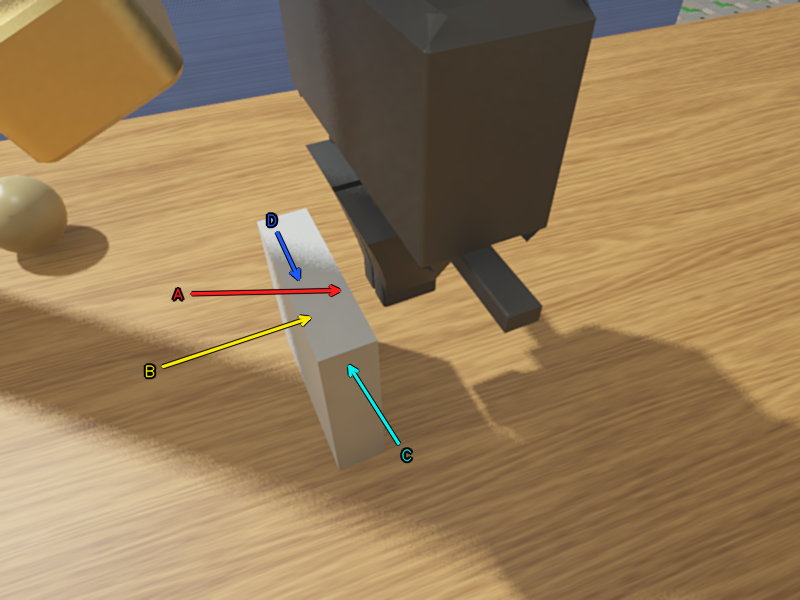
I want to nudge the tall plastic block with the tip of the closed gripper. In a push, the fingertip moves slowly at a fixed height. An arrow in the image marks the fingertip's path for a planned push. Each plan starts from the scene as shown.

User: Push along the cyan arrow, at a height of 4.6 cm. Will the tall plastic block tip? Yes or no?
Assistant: No

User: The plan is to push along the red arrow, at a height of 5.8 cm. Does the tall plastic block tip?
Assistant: Yes

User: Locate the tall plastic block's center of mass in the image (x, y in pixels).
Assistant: (322, 340)
